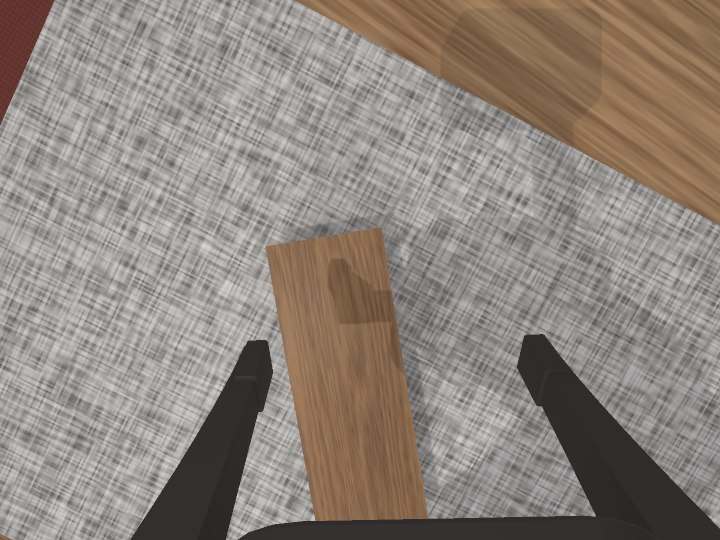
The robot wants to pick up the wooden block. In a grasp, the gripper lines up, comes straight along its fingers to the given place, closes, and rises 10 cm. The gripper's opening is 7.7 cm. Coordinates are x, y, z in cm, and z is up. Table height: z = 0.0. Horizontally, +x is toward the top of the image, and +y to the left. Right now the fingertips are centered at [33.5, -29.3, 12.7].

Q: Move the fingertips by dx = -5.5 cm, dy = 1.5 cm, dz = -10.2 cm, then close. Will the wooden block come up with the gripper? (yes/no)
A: yes

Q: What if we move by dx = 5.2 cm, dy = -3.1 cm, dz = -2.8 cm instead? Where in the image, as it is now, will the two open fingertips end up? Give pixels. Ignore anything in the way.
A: [370, 196] and [577, 192]

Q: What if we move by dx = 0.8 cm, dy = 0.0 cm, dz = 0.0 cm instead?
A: [270, 330] and [520, 324]
